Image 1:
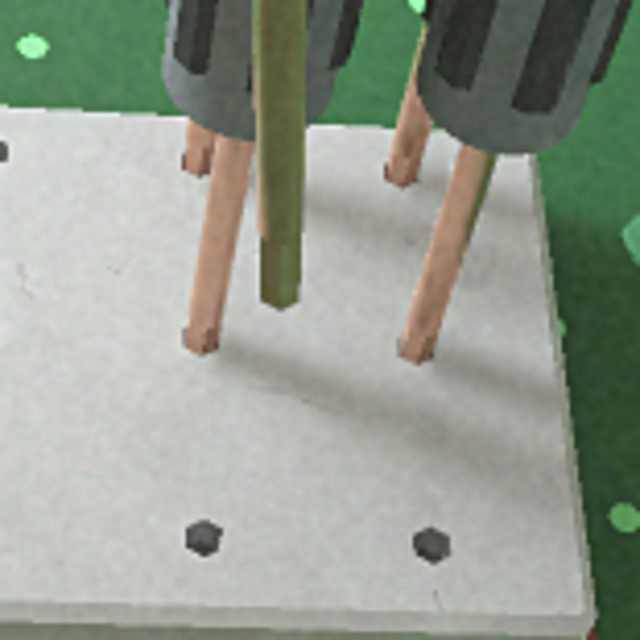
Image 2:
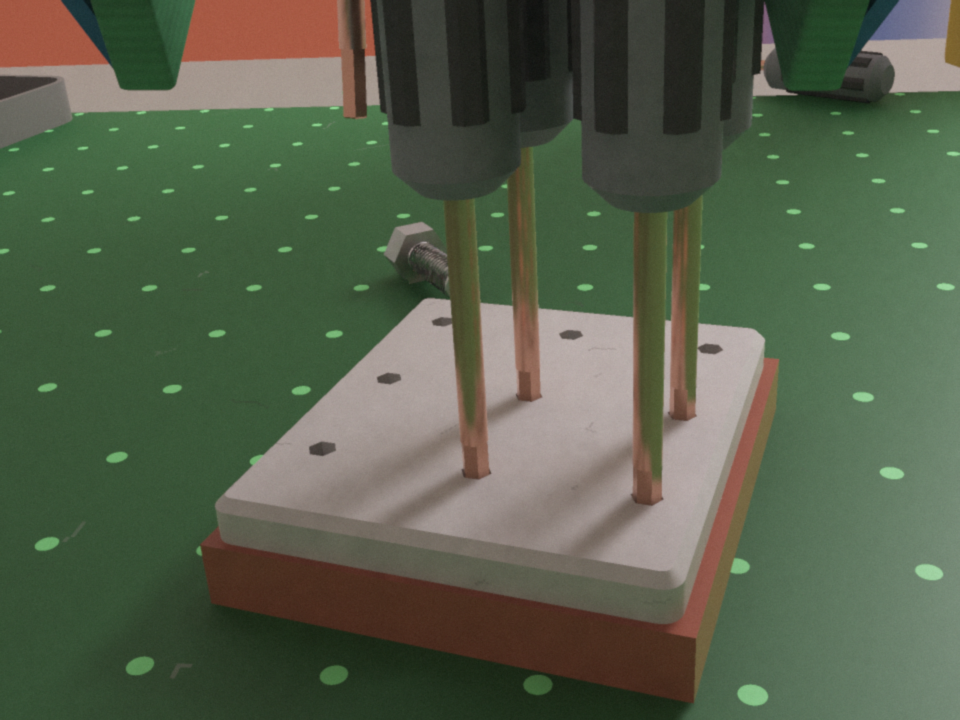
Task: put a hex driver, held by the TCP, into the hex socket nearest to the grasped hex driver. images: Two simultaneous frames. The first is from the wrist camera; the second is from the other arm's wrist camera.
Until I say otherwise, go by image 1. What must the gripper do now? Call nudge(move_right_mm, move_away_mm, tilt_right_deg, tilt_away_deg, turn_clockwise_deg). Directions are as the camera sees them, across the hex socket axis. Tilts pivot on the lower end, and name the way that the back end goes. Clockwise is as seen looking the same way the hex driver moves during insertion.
nudge(-2.2, -0.3, 7, 1, -2)
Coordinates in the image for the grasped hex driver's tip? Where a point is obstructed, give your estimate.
x=280, y=294
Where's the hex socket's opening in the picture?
x=204, y=538
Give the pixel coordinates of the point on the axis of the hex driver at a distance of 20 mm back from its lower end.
x=280, y=150
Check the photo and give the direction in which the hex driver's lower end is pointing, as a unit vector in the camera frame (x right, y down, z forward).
[0.00, 0.58, 0.81]
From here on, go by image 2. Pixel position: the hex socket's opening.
x=389, y=378
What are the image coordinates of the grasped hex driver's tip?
x=355, y=117
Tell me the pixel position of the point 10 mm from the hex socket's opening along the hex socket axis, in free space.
x=383, y=324
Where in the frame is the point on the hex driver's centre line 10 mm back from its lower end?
x=352, y=48
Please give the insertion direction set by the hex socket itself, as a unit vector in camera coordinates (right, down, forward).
[0.05, 0.90, 0.43]
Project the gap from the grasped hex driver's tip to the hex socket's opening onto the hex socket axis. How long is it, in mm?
45 mm
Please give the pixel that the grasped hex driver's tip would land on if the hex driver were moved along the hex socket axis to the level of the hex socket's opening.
x=382, y=384
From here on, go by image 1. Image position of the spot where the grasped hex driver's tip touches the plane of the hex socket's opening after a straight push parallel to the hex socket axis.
x=225, y=540
